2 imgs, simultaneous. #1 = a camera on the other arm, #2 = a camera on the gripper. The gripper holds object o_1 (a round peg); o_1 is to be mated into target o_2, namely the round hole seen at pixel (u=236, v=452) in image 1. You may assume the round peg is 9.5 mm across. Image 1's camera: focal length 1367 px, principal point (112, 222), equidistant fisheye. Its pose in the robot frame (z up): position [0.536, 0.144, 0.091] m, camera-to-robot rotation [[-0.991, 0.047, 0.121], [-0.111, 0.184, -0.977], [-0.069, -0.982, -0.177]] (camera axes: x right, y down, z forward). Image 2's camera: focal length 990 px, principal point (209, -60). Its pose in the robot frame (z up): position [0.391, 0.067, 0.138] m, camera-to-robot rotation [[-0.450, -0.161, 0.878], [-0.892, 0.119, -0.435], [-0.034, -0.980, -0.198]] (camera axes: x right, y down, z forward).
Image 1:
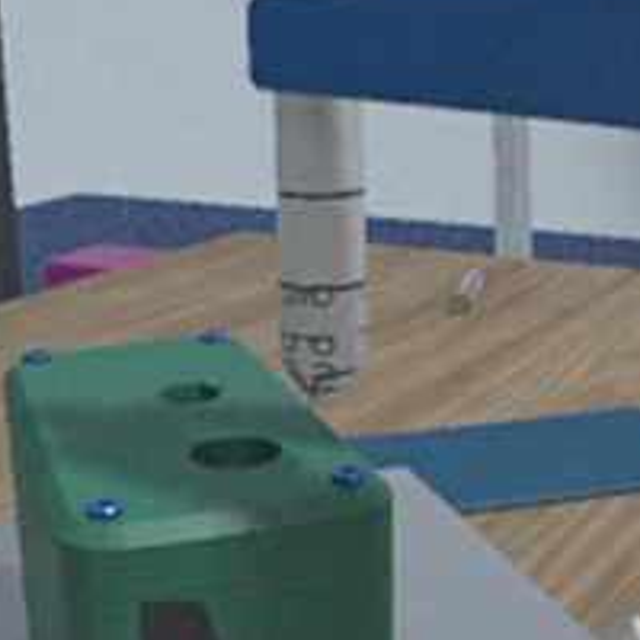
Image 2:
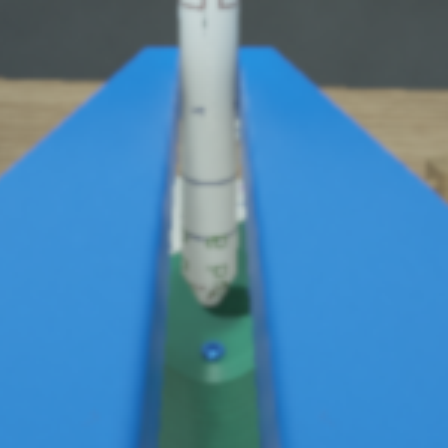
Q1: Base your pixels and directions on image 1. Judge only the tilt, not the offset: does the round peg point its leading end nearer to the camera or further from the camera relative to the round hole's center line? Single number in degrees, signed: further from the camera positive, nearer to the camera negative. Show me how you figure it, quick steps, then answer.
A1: If it were straight, the round peg would be seen about 72° from end-on
It's seen about 73° from end-on
Its rear end leans 73 - 72 = 1° further from the camera, so its leading end points nearer to the camera
So: -1
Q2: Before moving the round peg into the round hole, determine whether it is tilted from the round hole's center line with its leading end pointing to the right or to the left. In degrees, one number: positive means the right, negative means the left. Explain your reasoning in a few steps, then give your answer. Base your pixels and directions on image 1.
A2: Leading end at (323, 404)
30 mm back along its center line: (319, 132)
If it were straight, that would be at (312, 134)
The difference has a component of 6.8 px to the right
At about 9.39 px/mm, that's 6.8 / 9.39 = 0.7 mm
Its rear end leans asin(0.7 / 30) = 1° that way, so its leading end points to the left
So: -1
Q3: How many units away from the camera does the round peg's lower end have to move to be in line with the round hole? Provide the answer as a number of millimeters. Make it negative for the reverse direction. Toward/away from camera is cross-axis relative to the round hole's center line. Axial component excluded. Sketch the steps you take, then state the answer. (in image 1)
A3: Image 1: leading end at (323, 404), round hole at (236, 452)
Image 2: leading end at (209, 299), round hole at (231, 301)
Let g be the gap along the axis, d the offset away from image 1's camera, and s the offset to the right in image 1
s ≈ 10.2 mm
In image 1 it looks 4.7 mm out along the axis: 0.94 g + 0.34 d - 0.01 s = 4.7
In image 2 it looks -3.9 mm across the axis (right is positive): 0.89 d + 0.46 s = -3.9
Solving: g = 8.6 mm, d = -9.7 mm
So: 9.7
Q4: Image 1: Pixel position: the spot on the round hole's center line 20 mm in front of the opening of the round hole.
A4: (228, 289)
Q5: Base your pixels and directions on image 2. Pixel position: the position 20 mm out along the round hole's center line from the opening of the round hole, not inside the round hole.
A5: (228, 202)
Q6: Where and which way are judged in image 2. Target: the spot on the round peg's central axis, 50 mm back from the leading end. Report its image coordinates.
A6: (209, 22)
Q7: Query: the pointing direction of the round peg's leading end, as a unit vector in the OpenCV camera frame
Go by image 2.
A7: [0.00, 0.98, 0.21]
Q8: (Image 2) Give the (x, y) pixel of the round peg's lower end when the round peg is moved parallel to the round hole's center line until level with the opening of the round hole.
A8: (210, 344)
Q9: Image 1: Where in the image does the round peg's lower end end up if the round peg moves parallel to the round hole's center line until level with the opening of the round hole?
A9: (324, 478)
